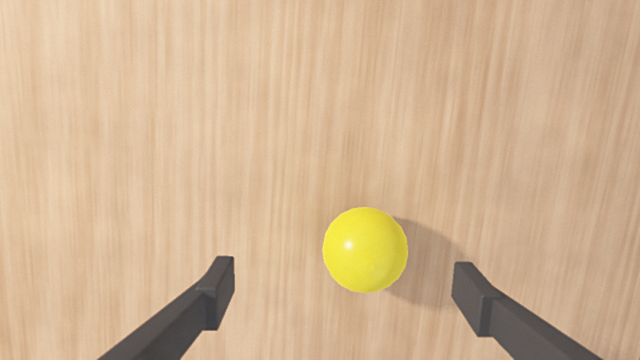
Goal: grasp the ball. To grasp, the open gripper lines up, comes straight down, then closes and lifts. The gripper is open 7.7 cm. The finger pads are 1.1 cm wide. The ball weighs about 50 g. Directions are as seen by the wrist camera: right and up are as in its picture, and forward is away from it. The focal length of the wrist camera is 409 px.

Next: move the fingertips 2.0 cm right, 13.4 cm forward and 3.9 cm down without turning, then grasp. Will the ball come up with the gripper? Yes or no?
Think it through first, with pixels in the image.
Open fingertips: [304, 286] and [417, 289]
Their height above the table: 1.9 cm
Way in: clear.
The fingers overlap it by 1.7 cm from their tips.
They meet a corner or a slope.
That's too steep for friction to hold.
Answer: No
